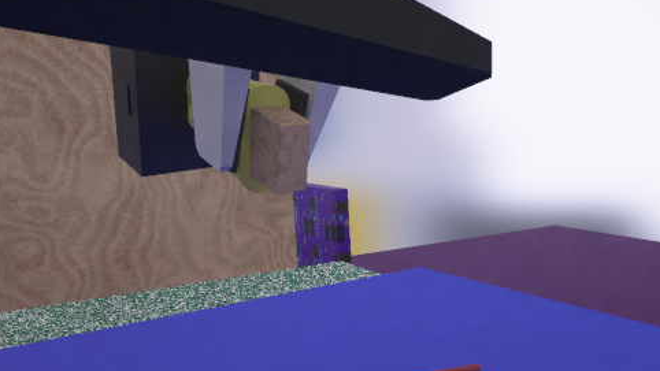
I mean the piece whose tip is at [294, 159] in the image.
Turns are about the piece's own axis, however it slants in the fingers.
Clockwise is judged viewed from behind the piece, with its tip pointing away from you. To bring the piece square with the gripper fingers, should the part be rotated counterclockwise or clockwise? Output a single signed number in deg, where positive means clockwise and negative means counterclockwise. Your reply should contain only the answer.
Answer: -8
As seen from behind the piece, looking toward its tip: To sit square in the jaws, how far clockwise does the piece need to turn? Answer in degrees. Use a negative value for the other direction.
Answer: -8
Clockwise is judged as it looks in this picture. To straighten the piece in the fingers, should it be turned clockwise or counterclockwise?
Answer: Clockwise
